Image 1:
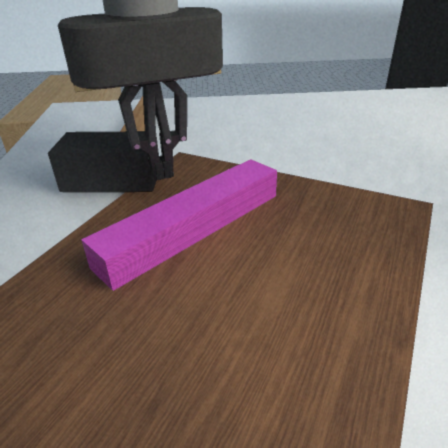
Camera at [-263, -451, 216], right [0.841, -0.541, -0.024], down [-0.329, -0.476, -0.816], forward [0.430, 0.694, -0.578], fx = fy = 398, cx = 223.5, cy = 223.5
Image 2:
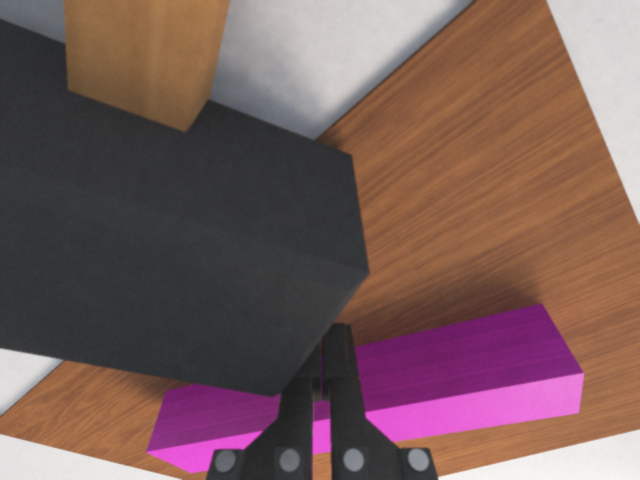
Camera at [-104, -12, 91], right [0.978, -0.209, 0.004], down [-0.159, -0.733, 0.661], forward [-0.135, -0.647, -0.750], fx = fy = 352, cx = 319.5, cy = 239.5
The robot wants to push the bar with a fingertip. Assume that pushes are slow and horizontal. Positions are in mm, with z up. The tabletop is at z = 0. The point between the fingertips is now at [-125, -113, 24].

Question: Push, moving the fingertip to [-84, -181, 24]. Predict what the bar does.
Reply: It slides, and turns clockwise by about 20° (seen from above).

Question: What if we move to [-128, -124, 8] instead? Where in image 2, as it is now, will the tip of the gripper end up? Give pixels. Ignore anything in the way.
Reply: [318, 318]

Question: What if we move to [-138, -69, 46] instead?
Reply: [218, 317]

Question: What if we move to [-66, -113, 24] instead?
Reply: [503, 313]

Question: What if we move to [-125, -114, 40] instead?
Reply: [322, 384]

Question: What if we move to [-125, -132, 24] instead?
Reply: [331, 365]

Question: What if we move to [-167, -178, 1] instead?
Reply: [266, 376]

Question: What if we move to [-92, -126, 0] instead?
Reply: [408, 293]
